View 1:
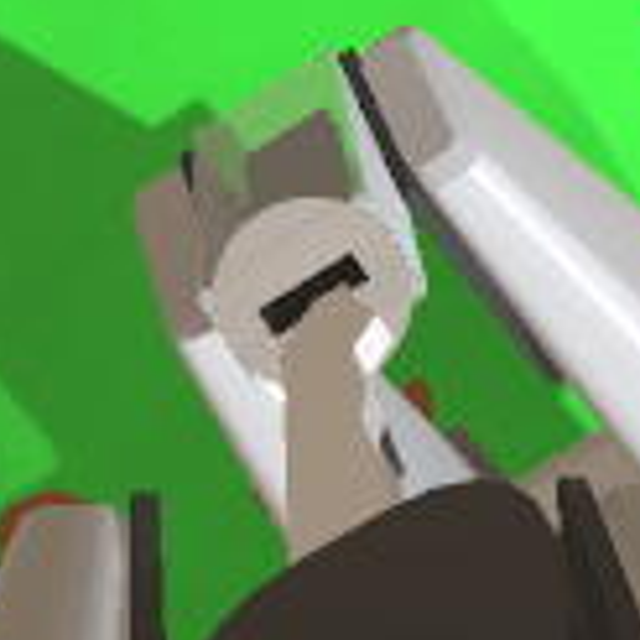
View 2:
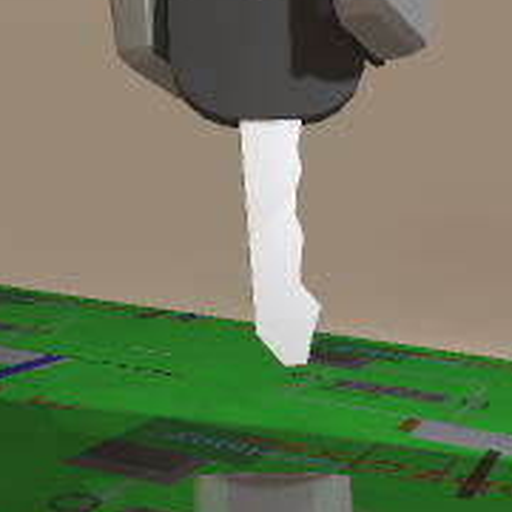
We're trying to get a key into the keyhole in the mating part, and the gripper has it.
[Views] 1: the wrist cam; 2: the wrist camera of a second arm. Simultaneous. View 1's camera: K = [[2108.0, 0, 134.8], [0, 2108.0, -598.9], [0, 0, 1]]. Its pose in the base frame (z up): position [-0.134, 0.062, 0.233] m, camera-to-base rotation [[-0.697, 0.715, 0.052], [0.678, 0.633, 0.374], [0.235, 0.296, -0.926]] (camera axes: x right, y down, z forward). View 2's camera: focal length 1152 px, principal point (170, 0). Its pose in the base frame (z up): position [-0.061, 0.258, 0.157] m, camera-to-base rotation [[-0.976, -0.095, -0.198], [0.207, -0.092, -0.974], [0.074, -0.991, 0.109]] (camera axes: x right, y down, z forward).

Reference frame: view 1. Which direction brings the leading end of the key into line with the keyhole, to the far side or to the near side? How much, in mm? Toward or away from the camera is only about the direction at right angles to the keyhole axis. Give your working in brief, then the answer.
View 1: tip at (337, 304), keyhole at (312, 294)
View 2: tip at (294, 366), keyhole at (269, 478)
Let g be the gap along the axis, d the offset away from view 1's camera, and s the offset to the right in view 1
s ≈ 1.4 mm
In view 1 it looks 0.7 mm out along the axis: 0.44 g + 0.9 d - 0.01 s = 0.7
In view 2 it looks 9.7 mm out along the axis: 1.0 g + 0.06 d + 0.02 s = 9.7
Solving: g = 9.9 mm, d = -4.1 mm
Final answer: far side, 4.1 mm

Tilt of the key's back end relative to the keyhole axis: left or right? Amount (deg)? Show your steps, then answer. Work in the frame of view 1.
Tip at (337, 304)
20 mm back along its center line: (355, 506)
If it were straight, that would be at (367, 495)
The difference has a component of 13.6 px left
At about 19.87 px/mm, that's 13.6 / 19.87 = 0.7 mm
Its back end leans asin(0.7 / 20) = 2° that way, so its tip points right
Final answer: left, 2 deg

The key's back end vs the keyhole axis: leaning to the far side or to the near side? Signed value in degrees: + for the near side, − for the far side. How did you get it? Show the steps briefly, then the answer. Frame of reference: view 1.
If it were straight, the key would be seen about 27° from end-on
It's seen about 28° from end-on
Its back end leans 28 - 27 = 1° to the far side, so its tip points to the near side
Final answer: -1

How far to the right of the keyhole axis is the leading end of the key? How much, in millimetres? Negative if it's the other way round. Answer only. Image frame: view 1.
1.4

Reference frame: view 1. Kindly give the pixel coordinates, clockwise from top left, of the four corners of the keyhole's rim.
(256, 309), (351, 250), (369, 279), (274, 338)

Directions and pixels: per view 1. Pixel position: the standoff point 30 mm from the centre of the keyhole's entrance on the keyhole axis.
(351, 578)

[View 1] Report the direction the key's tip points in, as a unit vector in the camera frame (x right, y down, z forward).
[0.05, -0.08, 1.00]

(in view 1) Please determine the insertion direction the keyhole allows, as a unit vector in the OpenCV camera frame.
[0.02, -0.05, 1.00]

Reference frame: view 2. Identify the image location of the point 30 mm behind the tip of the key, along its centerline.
(268, 69)

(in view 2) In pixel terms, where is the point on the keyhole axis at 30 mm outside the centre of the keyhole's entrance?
(257, 150)

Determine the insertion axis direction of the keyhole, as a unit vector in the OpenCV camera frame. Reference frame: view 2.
[0.00, 0.90, -0.45]

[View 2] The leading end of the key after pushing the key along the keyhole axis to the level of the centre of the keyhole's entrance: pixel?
(300, 480)

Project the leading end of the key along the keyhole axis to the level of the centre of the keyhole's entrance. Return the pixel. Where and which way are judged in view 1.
(325, 230)
